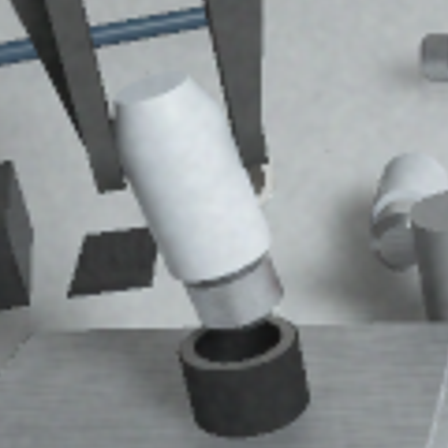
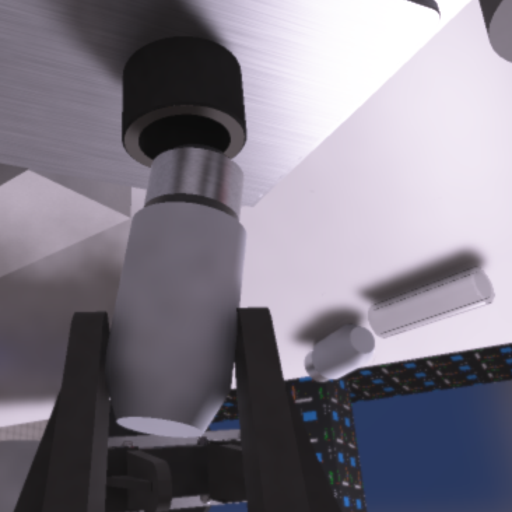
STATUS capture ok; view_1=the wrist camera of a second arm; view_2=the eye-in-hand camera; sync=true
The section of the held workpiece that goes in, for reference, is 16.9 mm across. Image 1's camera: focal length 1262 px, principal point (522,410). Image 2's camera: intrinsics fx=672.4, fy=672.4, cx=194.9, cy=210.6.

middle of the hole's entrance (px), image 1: (238,340)
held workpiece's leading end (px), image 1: (246,315)
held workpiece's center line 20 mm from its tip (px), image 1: (208,224)
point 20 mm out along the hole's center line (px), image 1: (217,247)
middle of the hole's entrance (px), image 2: (184,141)
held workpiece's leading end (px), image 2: (199,162)
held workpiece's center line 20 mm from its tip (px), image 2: (184,262)
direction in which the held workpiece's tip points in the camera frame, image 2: [0.13, -0.87, 0.47]
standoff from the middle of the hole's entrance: 4.8 mm
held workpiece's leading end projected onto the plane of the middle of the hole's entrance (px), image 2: (198,140)
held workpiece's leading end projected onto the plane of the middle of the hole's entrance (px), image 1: (250,337)

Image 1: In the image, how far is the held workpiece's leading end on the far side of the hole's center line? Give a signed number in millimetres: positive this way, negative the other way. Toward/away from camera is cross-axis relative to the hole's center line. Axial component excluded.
0.3

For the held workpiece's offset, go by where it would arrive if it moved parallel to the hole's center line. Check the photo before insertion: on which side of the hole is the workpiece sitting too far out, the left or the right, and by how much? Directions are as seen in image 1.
The right, 2.5 mm

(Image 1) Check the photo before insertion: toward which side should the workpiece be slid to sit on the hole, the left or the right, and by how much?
The left, 2.5 mm

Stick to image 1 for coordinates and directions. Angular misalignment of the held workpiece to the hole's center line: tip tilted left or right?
right

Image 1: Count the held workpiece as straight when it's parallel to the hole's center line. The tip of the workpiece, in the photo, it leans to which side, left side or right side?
right
